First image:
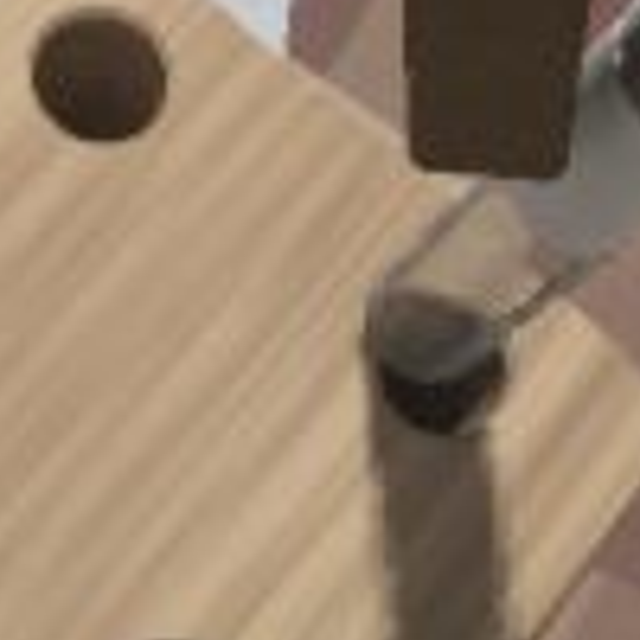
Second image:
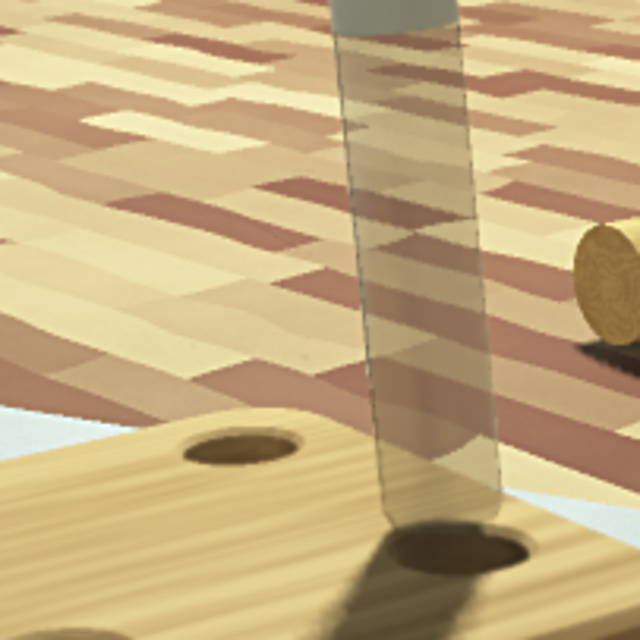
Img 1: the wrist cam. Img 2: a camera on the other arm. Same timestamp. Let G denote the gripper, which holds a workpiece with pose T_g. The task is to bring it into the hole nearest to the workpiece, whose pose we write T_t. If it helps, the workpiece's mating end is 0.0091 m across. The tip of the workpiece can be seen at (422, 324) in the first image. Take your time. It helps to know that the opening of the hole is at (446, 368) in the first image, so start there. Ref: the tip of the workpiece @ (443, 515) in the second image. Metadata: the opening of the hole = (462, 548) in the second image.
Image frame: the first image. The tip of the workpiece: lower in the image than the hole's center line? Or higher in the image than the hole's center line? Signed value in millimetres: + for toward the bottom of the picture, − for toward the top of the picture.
-3
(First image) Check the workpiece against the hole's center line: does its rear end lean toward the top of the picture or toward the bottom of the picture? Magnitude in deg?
1° down
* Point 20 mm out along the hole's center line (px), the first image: (540, 298)
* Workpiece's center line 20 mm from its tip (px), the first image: (498, 254)
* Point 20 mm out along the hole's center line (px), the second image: (452, 286)
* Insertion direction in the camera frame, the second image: [0.04, 0.98, 0.20]
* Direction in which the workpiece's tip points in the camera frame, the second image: [0.10, 0.97, 0.20]
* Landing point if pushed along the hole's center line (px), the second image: (444, 533)
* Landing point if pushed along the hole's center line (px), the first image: (416, 329)
